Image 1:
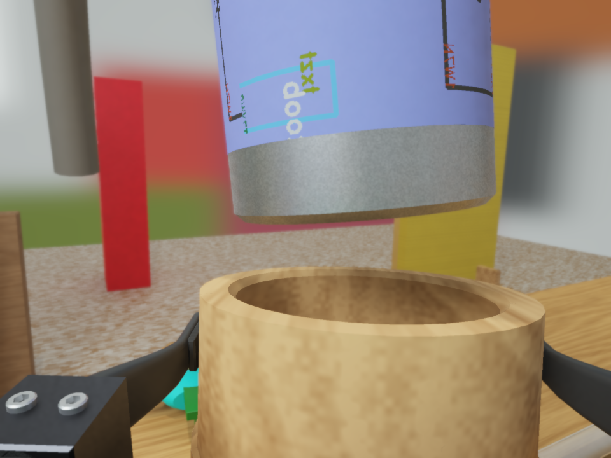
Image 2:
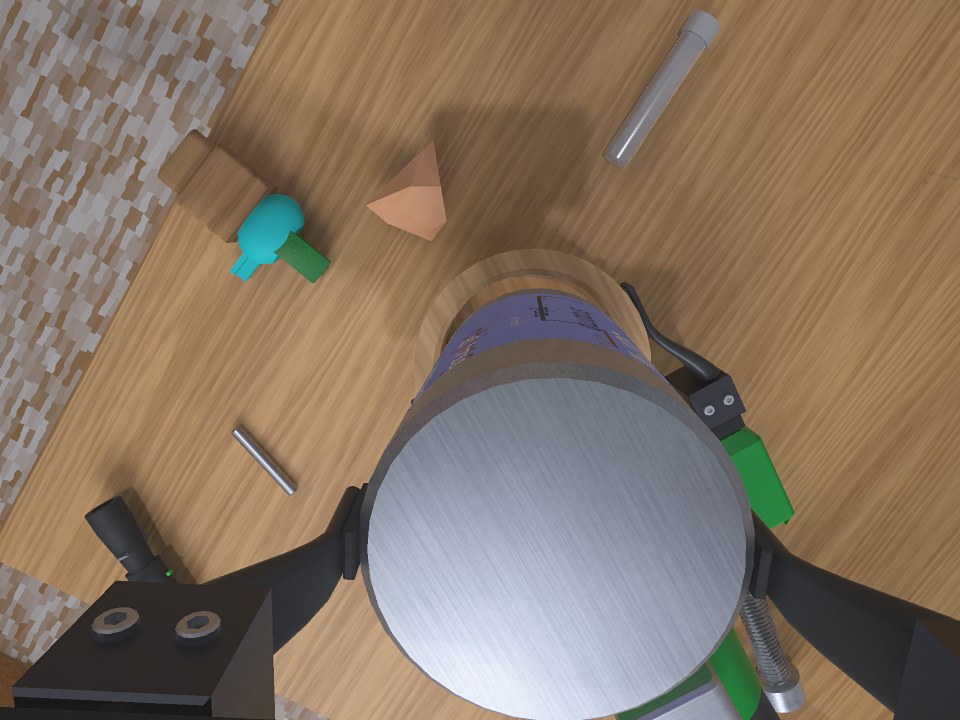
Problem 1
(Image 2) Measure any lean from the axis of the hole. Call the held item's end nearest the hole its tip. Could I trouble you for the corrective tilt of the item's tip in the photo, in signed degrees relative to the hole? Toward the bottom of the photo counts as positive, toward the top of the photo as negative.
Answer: +7°
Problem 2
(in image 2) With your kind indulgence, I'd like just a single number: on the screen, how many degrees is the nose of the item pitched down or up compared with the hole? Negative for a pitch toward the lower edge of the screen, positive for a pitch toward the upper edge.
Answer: +7°
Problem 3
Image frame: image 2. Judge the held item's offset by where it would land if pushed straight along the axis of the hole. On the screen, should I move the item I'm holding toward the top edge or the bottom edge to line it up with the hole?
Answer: top
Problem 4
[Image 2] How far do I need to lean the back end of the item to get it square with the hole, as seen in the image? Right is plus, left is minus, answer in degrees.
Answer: 4°
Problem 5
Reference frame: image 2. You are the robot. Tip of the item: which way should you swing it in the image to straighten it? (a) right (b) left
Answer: b
